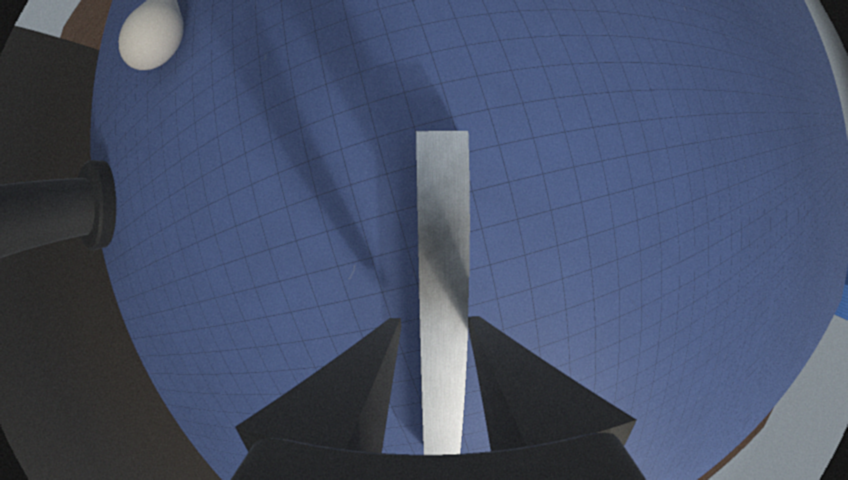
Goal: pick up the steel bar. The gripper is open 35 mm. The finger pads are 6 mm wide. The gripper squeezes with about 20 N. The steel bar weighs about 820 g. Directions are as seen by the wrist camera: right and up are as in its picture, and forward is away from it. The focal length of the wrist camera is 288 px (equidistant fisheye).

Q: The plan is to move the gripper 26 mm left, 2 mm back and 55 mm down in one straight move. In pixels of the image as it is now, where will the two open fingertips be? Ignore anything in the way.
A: [358, 409] and [418, 411]

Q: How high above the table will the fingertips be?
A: 25 mm

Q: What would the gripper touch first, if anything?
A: The steel bar
